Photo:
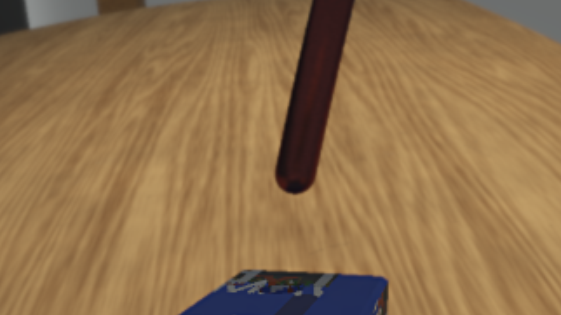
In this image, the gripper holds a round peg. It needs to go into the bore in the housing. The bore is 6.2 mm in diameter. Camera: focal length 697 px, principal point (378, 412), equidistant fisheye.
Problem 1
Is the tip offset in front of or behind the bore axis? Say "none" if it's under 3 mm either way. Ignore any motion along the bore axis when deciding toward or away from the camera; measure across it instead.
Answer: none
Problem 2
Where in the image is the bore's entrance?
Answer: (279, 287)
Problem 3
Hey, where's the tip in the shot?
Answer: (291, 194)
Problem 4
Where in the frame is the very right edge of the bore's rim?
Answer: (302, 286)
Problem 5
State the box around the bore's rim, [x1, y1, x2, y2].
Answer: [257, 282, 302, 292]
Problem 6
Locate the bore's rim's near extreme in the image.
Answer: (279, 292)
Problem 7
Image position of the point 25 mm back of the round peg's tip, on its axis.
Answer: (329, 17)
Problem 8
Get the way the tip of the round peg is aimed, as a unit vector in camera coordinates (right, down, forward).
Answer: [-0.21, 0.94, 0.29]
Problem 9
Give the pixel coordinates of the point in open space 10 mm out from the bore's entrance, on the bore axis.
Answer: (279, 215)
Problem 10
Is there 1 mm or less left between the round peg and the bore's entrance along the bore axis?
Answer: no
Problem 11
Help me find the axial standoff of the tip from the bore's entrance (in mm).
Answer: 12.8 mm
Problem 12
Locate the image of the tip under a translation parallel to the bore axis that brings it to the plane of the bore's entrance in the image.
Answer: (291, 285)
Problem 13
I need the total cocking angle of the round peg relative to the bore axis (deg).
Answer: 12.4°
